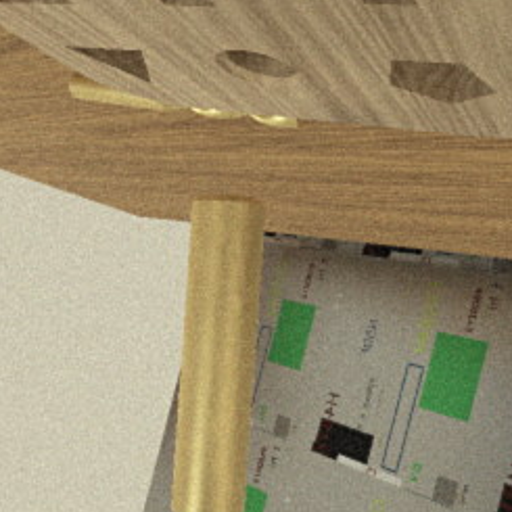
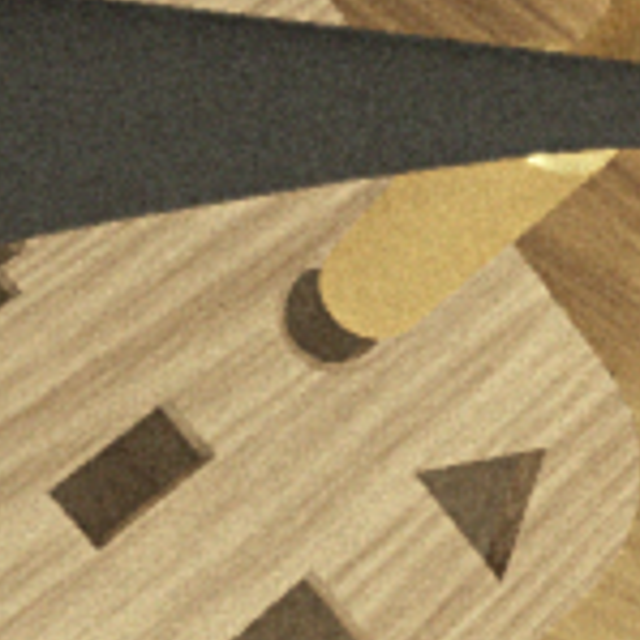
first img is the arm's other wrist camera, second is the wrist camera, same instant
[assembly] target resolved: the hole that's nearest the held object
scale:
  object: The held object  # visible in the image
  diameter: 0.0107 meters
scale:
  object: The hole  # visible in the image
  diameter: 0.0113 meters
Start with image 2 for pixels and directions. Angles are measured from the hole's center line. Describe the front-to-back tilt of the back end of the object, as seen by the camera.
Leaning away from the camera
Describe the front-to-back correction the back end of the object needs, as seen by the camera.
Leaning toward the camera
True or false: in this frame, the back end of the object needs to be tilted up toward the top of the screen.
False
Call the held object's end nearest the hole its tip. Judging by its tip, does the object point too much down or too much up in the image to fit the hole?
down
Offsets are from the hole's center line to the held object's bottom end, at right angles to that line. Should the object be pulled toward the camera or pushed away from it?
pushed
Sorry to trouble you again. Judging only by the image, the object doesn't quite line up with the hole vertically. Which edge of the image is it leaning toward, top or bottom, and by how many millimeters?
Top, 1 mm
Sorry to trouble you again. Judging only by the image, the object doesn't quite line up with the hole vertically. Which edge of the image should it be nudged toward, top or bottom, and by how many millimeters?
Bottom, 1 mm
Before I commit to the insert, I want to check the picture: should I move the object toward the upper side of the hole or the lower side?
Move it toward the lower side in the picture.
